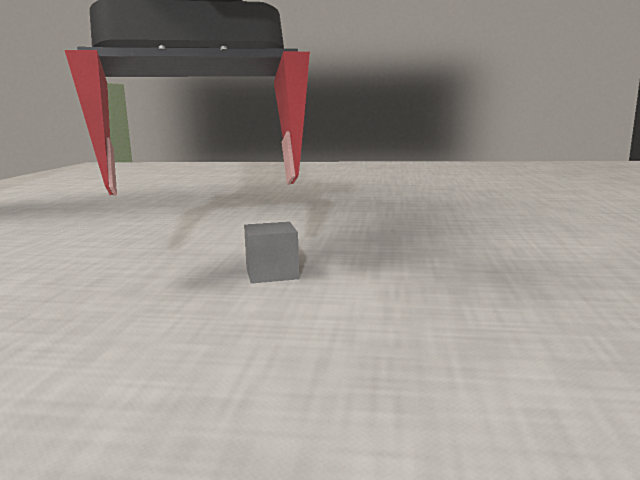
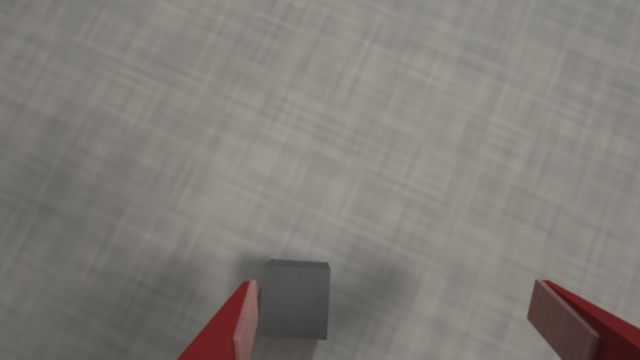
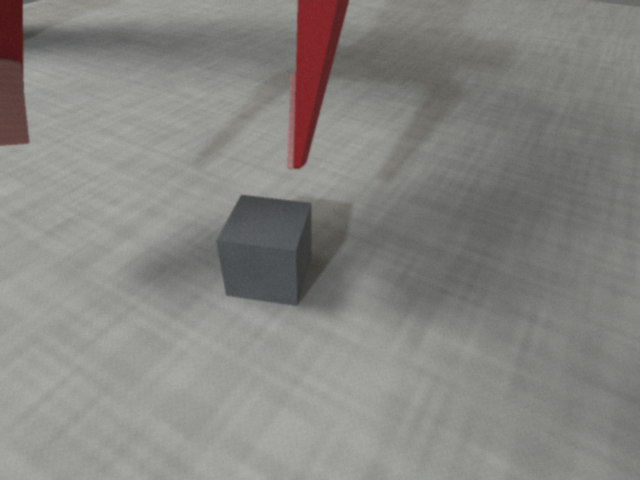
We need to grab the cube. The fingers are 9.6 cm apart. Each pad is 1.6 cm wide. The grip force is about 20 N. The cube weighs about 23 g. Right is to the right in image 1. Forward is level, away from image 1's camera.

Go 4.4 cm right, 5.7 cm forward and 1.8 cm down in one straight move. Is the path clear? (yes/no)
yes
